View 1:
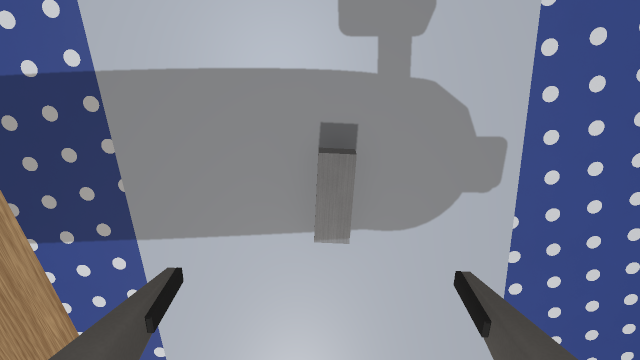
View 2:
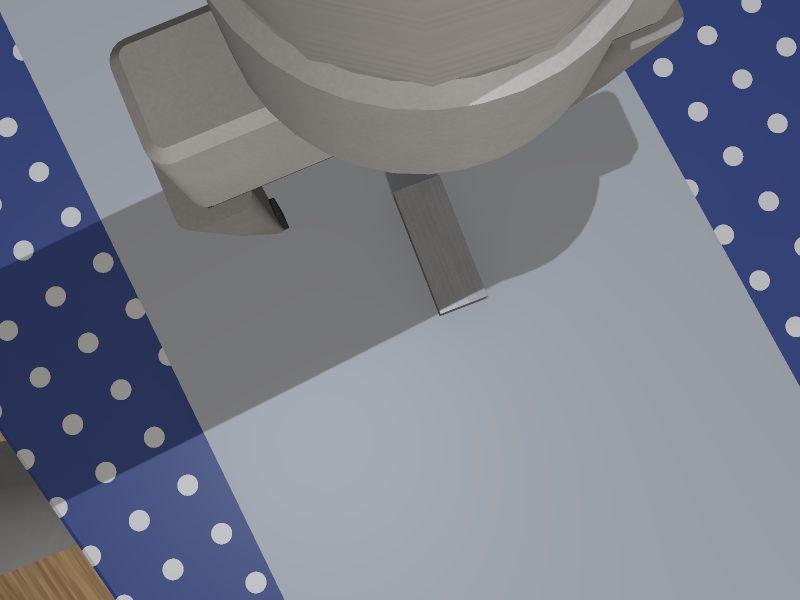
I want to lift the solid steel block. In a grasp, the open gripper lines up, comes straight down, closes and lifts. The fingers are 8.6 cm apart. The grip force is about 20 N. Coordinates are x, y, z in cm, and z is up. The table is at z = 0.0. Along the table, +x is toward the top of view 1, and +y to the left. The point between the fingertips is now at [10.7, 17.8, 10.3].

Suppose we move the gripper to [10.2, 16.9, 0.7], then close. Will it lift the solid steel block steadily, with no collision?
Yes.

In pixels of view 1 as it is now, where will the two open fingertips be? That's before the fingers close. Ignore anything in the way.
[258, 184] and [413, 186]
